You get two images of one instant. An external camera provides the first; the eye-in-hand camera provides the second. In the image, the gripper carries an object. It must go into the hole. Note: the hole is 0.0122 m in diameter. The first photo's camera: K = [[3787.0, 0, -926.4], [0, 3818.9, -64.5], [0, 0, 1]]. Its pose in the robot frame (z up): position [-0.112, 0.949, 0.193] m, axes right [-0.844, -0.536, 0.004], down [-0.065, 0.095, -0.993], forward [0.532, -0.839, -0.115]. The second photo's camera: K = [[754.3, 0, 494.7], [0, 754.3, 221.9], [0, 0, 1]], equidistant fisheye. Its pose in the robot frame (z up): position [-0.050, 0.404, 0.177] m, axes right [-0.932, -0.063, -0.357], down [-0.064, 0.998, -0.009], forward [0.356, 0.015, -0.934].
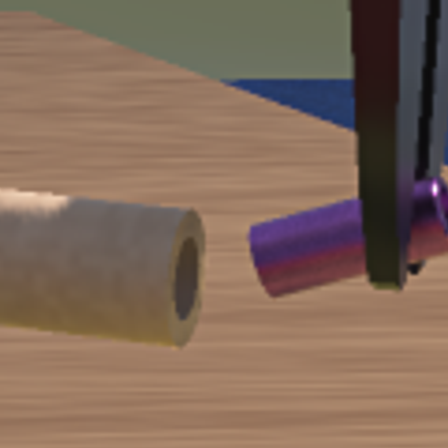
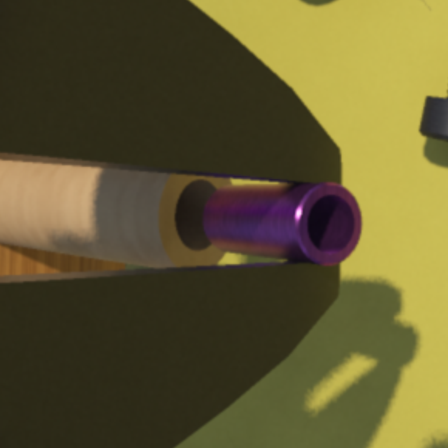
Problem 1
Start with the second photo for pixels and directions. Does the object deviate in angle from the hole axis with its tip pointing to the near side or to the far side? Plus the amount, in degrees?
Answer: far side, 21 degrees
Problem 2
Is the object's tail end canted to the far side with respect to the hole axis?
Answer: no
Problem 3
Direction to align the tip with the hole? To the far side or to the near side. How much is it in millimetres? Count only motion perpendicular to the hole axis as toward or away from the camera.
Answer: far side, 3.7 mm
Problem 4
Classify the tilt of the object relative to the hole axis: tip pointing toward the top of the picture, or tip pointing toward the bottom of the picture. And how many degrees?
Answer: down, 1 degree
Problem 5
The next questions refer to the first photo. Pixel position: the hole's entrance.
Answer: (186, 278)
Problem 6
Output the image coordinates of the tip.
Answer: (264, 261)
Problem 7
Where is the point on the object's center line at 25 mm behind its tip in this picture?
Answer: (437, 216)
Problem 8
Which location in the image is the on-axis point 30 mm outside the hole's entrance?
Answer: (400, 302)
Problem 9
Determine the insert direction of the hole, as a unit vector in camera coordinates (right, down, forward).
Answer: [-0.84, -0.07, 0.53]
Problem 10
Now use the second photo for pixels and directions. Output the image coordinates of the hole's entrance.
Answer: (199, 215)
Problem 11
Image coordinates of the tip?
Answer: (233, 218)
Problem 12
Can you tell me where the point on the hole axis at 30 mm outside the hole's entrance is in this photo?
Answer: (346, 227)
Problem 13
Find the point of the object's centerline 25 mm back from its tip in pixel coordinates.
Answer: (323, 223)
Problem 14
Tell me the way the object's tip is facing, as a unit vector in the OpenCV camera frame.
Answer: [-0.75, -0.03, 0.66]
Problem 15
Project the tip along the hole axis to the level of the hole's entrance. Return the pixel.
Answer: (184, 214)
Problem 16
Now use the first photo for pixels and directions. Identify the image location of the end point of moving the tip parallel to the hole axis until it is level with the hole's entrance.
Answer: (187, 252)
